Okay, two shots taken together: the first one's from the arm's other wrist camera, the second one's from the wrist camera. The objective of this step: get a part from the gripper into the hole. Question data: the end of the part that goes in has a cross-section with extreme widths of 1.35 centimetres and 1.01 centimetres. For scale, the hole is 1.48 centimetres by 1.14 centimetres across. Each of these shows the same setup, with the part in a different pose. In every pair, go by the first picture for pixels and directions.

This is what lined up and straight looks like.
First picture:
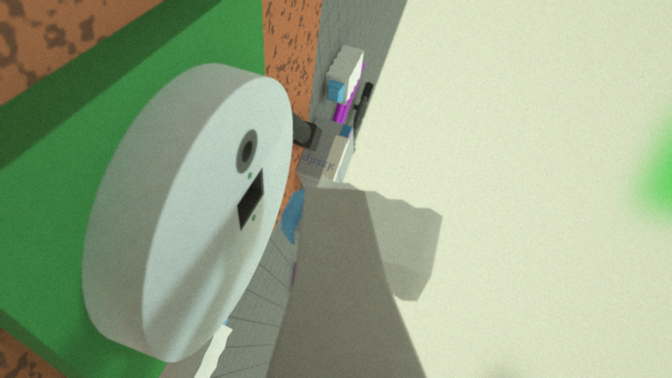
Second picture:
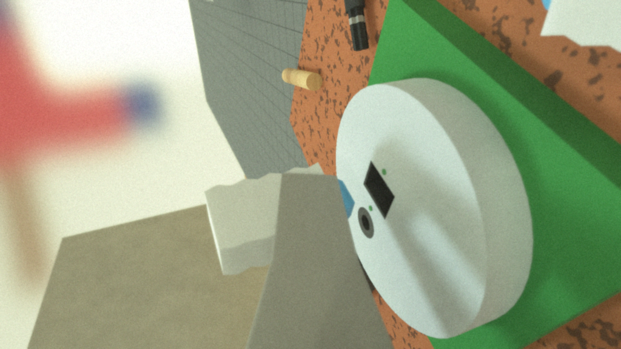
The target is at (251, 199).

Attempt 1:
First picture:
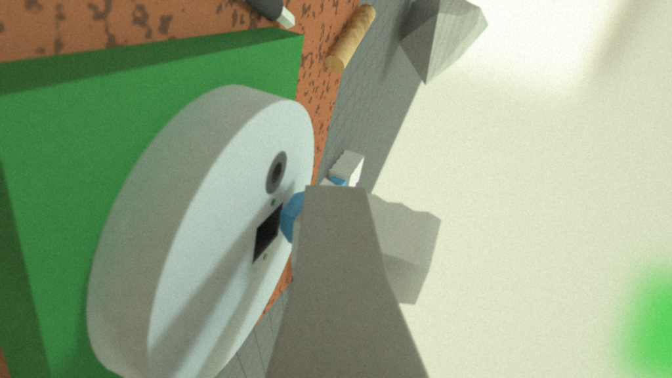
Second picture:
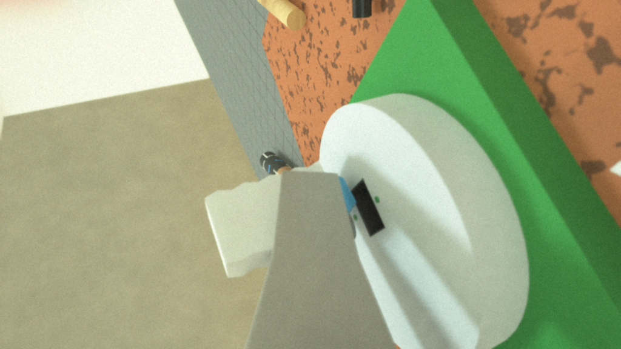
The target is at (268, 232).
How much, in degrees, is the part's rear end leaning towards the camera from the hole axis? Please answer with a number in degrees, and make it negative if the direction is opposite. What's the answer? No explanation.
1
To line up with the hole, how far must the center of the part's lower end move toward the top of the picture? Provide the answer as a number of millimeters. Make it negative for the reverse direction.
-8
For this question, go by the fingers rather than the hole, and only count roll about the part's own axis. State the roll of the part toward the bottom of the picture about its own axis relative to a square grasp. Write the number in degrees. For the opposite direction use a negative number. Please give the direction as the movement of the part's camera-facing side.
-11
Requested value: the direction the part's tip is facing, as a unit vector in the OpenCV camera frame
[-0.93, -0.31, 0.21]

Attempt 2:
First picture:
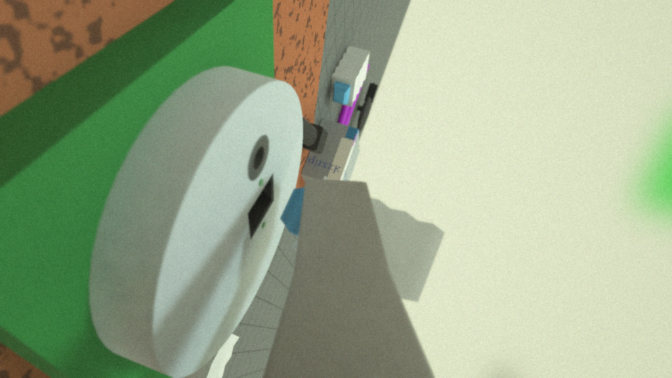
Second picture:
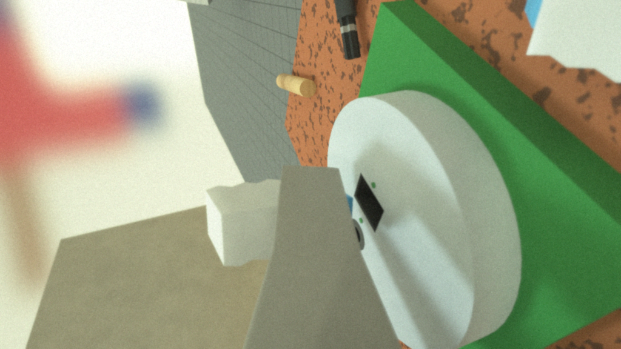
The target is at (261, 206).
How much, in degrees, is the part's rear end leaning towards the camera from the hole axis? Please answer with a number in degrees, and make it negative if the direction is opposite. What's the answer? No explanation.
-7
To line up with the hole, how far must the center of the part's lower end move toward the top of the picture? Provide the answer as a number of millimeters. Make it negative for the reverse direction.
-3
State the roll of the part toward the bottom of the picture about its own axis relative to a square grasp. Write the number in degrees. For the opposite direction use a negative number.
30
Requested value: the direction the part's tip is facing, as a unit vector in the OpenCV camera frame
[-0.91, -0.41, 0.03]

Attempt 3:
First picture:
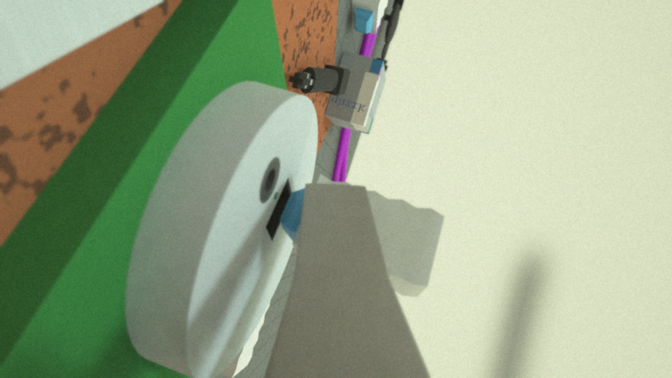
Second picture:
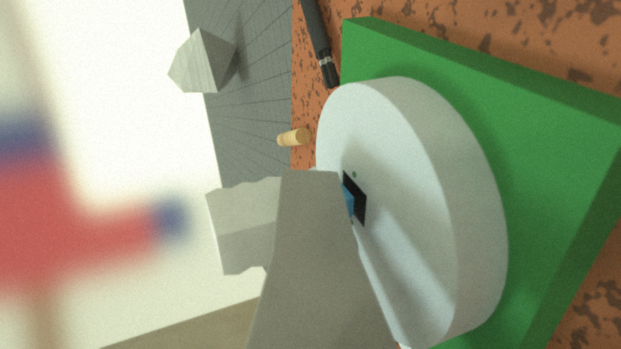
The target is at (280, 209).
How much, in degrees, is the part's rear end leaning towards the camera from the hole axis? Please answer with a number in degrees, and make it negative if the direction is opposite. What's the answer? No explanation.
0
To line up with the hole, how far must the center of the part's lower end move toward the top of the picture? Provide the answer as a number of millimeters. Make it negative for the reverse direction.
0
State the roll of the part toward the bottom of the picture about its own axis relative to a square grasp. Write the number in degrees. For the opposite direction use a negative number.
17
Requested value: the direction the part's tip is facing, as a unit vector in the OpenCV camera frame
[-0.94, -0.30, 0.15]
